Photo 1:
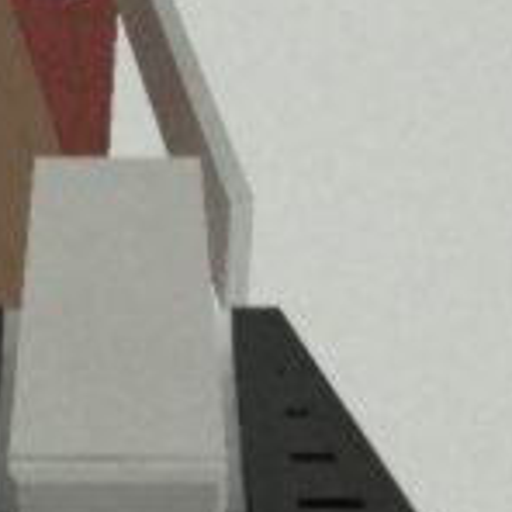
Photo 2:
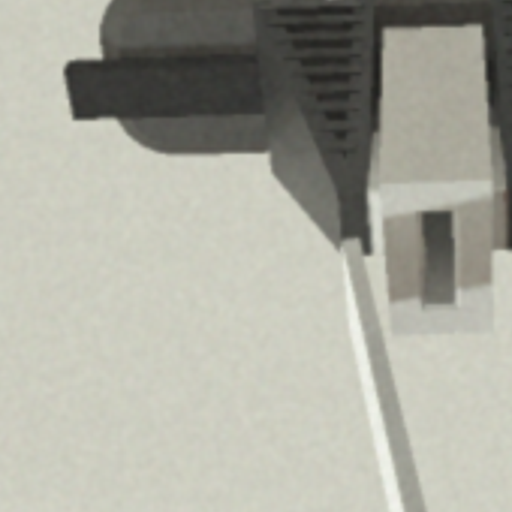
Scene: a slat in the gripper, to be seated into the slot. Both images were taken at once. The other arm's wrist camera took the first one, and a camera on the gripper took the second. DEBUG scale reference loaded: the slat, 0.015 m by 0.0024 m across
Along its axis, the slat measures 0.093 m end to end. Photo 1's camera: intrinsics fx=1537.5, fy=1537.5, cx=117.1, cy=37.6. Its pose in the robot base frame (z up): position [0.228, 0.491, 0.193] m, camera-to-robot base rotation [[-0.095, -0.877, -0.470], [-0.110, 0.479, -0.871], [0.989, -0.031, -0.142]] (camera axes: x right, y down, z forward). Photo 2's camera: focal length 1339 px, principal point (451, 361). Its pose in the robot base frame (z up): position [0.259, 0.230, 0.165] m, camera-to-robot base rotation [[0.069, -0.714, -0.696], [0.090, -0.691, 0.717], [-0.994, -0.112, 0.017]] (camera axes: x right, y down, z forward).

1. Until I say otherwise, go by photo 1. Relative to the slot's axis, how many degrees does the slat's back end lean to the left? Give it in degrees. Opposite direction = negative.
9.7
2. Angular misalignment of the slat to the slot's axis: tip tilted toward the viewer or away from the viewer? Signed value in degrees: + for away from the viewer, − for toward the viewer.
4.5
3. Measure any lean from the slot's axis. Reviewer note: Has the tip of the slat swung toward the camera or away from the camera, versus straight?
The tip has swung 4.5° away from the camera.
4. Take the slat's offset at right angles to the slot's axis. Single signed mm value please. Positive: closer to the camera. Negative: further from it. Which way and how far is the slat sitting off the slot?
-1.2
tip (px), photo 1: (239, 262)
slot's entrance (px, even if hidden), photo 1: (117, 280)
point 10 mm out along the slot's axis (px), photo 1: (117, 219)
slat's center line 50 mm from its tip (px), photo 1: (143, 4)
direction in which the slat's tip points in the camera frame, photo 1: [0.17, 0.52, -0.83]
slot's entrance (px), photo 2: (439, 261)
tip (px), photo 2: (353, 283)
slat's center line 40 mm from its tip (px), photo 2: (401, 486)
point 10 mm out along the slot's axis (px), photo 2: (440, 309)
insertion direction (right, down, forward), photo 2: [-0.02, -0.70, 0.71]
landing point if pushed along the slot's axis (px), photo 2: (354, 267)
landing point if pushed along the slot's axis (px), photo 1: (241, 283)
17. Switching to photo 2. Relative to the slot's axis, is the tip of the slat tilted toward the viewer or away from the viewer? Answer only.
away
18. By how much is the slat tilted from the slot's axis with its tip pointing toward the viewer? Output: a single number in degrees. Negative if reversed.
-4.5
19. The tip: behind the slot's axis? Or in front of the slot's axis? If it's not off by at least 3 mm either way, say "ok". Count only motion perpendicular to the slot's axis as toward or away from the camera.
ok
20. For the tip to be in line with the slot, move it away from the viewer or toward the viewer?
toward
